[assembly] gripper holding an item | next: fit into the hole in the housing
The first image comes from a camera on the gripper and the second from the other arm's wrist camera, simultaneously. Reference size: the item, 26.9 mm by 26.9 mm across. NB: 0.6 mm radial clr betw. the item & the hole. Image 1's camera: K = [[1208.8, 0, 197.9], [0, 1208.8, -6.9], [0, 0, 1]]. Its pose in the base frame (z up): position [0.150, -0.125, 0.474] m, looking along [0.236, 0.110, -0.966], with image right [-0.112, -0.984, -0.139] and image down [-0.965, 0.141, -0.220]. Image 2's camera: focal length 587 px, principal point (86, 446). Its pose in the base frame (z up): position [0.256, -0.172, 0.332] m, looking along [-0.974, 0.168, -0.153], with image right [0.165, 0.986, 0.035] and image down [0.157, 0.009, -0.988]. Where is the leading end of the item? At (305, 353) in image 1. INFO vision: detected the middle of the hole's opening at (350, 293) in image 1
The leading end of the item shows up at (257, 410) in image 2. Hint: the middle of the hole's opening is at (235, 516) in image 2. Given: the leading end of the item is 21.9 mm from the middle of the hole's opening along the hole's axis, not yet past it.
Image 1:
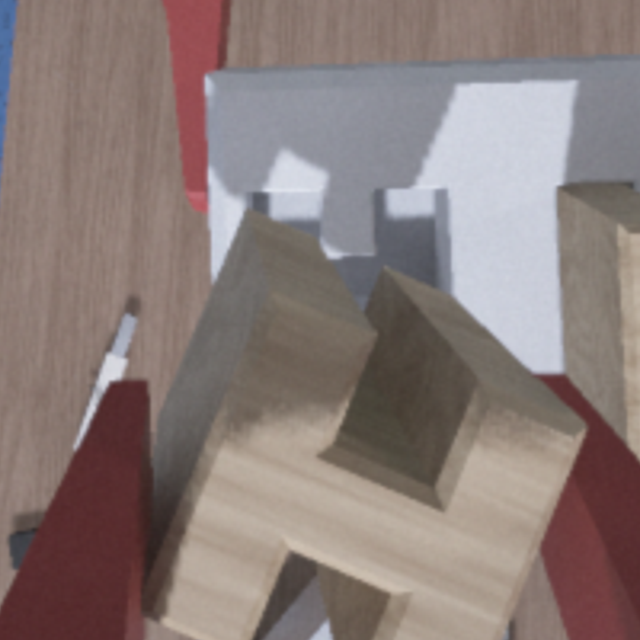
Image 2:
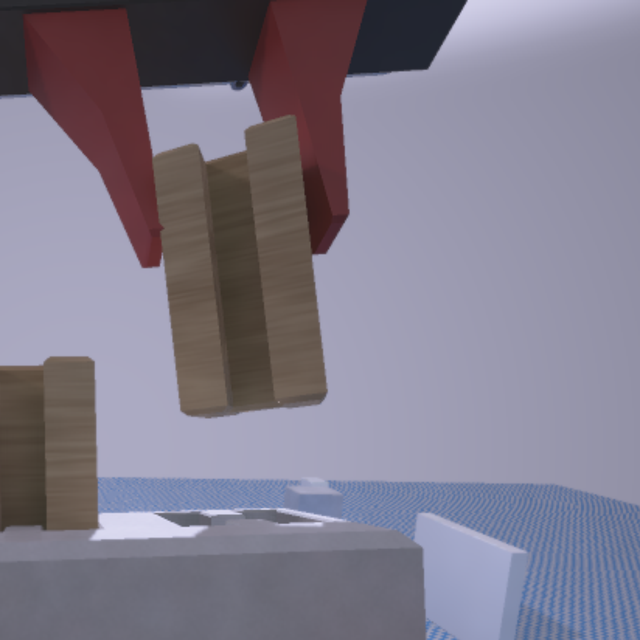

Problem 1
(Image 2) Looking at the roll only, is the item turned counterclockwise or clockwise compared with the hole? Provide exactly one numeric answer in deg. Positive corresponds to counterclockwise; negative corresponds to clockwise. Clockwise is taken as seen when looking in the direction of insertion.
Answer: -25

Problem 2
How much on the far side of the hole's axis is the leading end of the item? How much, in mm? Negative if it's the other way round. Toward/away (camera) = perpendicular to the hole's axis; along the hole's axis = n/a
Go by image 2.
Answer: 4.5

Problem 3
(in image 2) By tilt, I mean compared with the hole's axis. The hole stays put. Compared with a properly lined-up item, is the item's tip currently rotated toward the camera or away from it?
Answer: The tip is rotated 2° away from the camera.

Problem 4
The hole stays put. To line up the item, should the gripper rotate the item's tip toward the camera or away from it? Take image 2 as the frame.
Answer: Rotate the tip 2° toward the camera.

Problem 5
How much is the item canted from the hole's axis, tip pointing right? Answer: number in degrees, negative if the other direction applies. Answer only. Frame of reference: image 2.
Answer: 5

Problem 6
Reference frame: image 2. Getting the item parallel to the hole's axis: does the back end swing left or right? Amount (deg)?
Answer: right, 5°

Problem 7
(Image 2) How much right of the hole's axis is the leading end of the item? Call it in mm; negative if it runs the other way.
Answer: 5.1

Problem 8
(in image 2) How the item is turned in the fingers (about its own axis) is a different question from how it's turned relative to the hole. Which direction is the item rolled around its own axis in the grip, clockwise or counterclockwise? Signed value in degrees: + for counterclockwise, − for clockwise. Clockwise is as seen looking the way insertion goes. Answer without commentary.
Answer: -24
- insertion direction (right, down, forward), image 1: [0.09, 0.04, 1.00]
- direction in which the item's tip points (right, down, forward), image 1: [0.00, 0.05, 1.00]
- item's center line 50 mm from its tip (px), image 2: (230, 174)
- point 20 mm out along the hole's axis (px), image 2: (232, 418)
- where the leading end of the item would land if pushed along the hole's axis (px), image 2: (261, 514)
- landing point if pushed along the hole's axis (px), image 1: (305, 312)

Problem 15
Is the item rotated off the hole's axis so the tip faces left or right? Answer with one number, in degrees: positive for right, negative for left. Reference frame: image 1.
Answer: -5

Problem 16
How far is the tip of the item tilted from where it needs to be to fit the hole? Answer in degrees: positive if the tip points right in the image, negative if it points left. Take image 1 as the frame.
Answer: -5°
